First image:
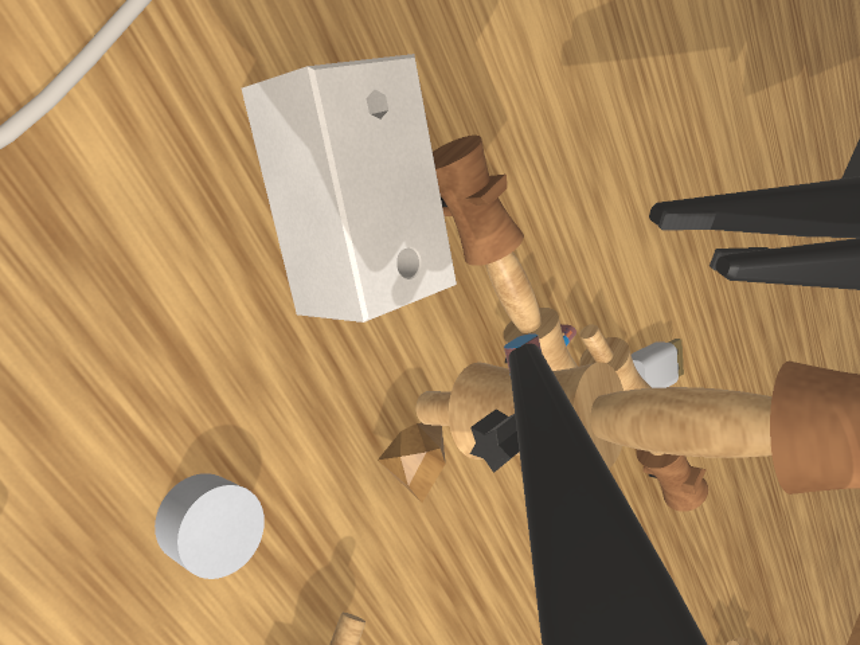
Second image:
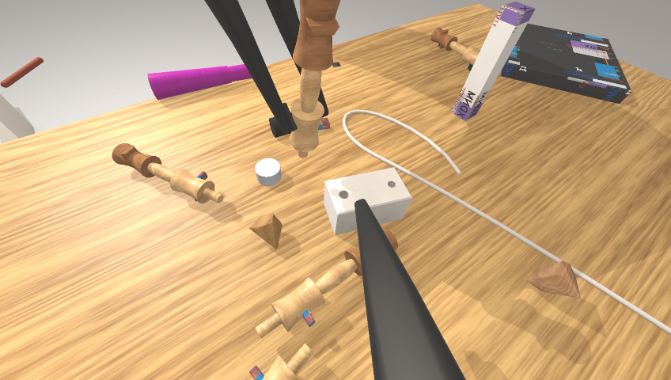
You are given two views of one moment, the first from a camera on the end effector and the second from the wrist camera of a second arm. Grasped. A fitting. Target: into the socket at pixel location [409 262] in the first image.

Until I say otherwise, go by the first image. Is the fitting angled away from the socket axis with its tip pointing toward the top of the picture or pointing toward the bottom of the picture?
down
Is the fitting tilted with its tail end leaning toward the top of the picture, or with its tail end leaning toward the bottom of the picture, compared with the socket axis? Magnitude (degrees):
up, 7°
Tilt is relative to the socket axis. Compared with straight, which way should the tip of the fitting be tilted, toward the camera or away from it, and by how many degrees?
Away from the camera, 5°
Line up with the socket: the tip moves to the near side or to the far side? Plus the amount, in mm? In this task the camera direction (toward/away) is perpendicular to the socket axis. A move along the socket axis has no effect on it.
far side, 10.2 mm
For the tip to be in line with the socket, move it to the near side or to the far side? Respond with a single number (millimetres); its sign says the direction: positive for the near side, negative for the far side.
-10.2
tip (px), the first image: x=426, y=407
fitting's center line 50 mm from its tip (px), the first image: x=690, y=421
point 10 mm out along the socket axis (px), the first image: x=440, y=263
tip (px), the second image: x=302, y=154
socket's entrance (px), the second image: x=344, y=194
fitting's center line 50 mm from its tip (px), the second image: x=310, y=85
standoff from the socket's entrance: 21.4 mm
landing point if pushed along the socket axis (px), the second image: x=303, y=177
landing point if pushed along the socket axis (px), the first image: x=357, y=391
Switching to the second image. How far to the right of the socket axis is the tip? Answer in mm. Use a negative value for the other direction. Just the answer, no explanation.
-27.4
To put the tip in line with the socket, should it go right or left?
right
